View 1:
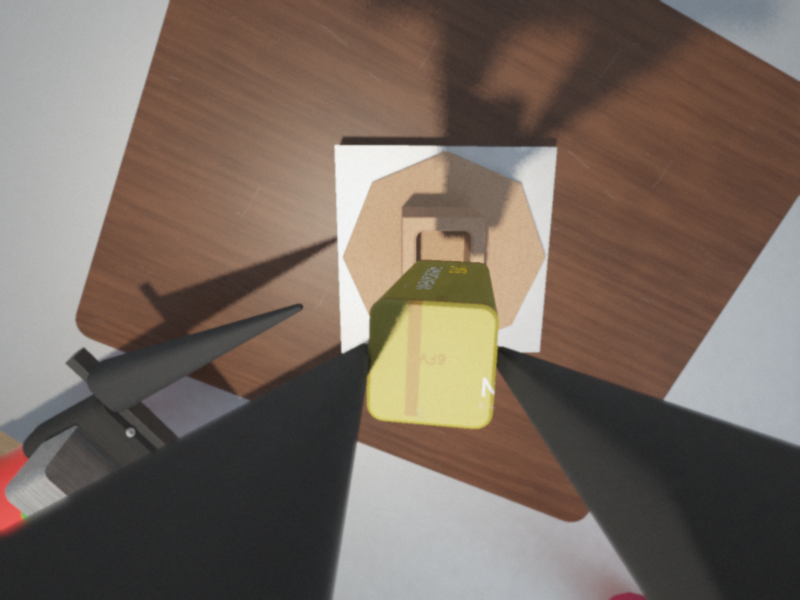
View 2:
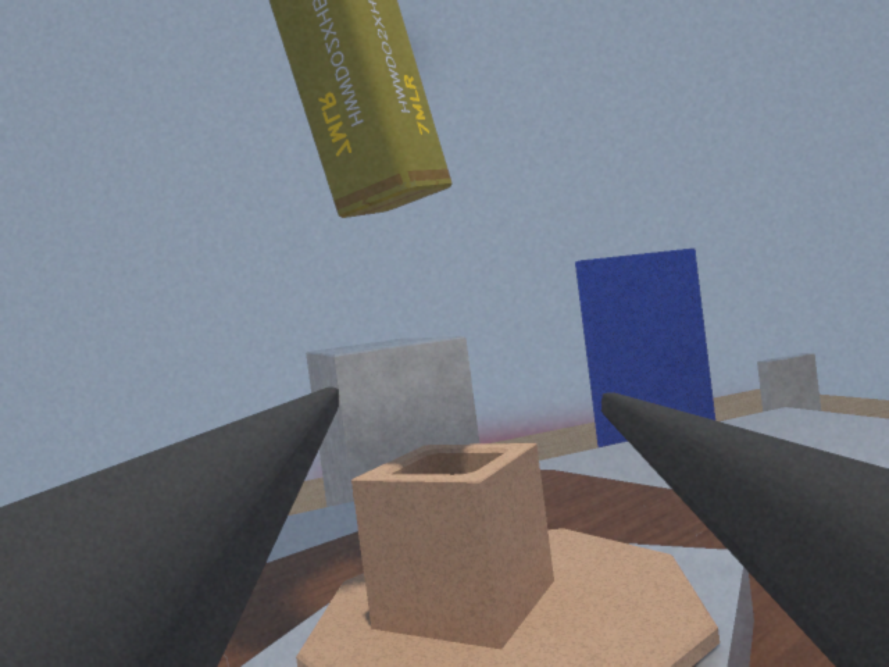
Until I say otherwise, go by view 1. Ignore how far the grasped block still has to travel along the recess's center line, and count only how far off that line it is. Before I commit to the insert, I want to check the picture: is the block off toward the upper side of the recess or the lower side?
It's off toward the upper side in the picture.
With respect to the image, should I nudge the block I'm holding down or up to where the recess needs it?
down
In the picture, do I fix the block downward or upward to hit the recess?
Fix it downward in the picture.
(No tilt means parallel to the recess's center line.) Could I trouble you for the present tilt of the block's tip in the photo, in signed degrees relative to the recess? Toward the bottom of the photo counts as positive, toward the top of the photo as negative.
+6.1°
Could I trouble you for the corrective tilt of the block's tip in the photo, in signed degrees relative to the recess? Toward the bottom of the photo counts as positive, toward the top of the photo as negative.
-6.1°
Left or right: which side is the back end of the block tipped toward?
Left
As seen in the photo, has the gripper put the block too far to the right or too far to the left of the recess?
It has put it too far to the left.
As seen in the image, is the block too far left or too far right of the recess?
Too far left
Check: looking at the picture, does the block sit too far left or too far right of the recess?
Too far left
